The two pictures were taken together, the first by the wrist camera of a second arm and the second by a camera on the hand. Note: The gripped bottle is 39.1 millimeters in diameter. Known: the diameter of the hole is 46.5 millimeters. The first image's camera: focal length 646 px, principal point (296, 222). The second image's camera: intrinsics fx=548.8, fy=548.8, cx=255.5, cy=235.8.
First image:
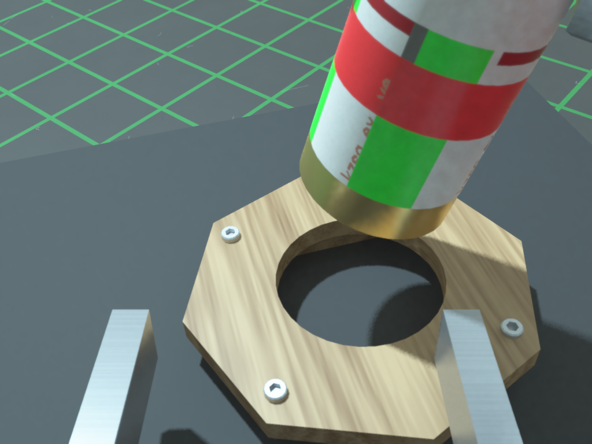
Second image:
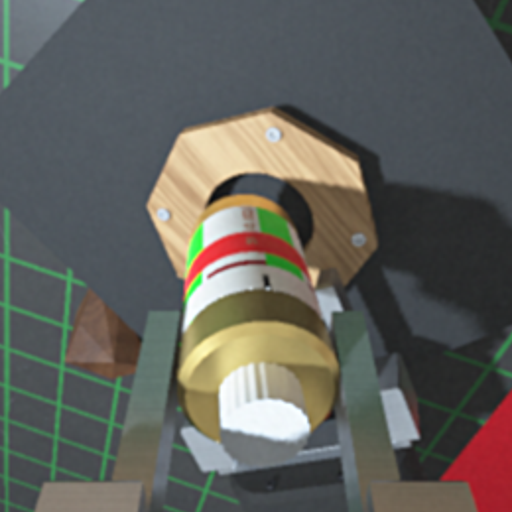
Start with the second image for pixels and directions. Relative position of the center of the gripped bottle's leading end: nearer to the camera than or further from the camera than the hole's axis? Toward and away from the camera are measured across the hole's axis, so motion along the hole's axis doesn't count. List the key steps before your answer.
The second image: leading end at (243, 242), hole at (258, 223)
The first image: leading end at (372, 187), hole at (360, 276)
Let g be the gap along the axis, d the offset away from the second image's camera, and s the offset to the right in the second image
s ≈ -2.6 mm
In the second image it looks 8.5 mm out along the axis: 0.54 g + 0.84 d + 0.01 s = 8.5
In the first image it looks 22.7 mm out along the axis: 0.66 g - 0.59 d - 0.46 s = 22.7
Solving: g = 26.5 mm, d = -6.9 mm
Answer: Nearer

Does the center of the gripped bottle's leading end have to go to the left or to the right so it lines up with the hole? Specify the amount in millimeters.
Right, 2.6 mm

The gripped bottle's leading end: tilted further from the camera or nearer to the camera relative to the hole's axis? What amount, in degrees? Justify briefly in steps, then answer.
Leading end at (243, 242)
50 mm back along its center line: (252, 321)
If it were straight, that would be at (205, 333)
The difference has a component of 23.7 px nearer to the camera
At about 2.56 px/mm, that's 23.7 / 2.56 = 9.3 mm
Its back end leans asin(9.3 / 50) = 11° that way, so its leading end points further from the camera
Answer: Further, 11°

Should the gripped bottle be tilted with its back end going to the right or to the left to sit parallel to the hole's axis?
Left
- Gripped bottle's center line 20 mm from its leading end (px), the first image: (400, 124)
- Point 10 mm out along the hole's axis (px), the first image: (361, 251)
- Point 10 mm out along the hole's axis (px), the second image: (253, 236)
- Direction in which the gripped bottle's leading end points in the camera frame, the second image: [-0.07, -0.44, 0.90]
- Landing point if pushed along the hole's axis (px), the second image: (257, 208)
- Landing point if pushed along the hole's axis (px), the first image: (368, 258)

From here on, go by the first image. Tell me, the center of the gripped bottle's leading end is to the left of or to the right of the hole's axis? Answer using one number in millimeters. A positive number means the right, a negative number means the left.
2.0

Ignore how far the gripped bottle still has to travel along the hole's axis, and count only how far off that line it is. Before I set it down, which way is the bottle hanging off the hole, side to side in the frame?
Right
